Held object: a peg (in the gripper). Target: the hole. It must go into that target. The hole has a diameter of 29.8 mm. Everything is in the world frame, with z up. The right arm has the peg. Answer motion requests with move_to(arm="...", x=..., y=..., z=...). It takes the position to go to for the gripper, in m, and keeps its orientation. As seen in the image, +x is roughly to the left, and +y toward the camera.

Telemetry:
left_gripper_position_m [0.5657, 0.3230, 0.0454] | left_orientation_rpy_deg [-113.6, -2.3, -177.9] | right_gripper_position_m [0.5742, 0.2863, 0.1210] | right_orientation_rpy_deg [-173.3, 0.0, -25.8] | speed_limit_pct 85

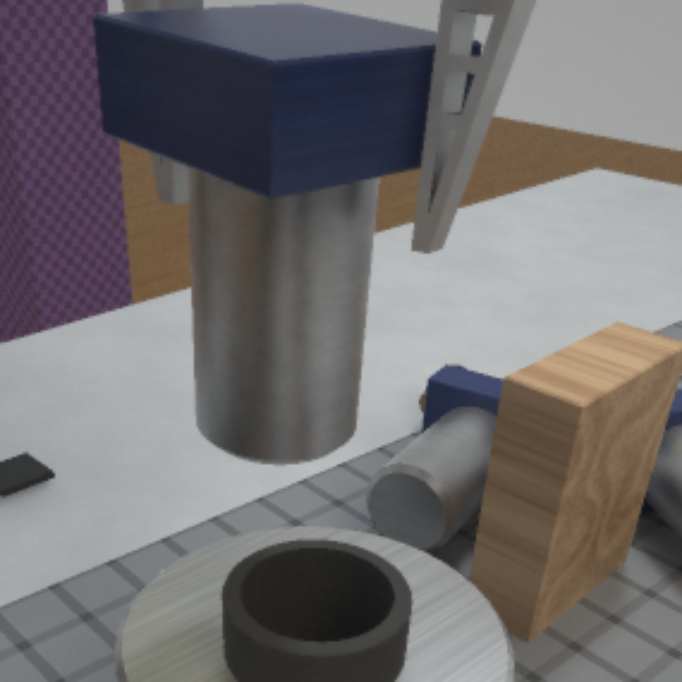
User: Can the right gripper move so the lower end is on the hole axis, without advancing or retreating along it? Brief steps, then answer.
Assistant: Now at [0.5742, 0.2863, 0.1210]
Move by [-0.0091, 0.0118, 0.0000]
x: 0.5742 - 0.0091 = 0.5651
y: 0.2863 + 0.0118 = 0.2981
z: 0.1210 + 0.0000 = 0.1210
=> move_to(arm="right", x=0.5651, y=0.2981, z=0.1210)

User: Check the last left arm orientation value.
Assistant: [-113.6, -2.3, -177.9]

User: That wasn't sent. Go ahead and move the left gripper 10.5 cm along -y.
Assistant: move_to(arm="left", x=0.5657, y=0.2180, z=0.0454)
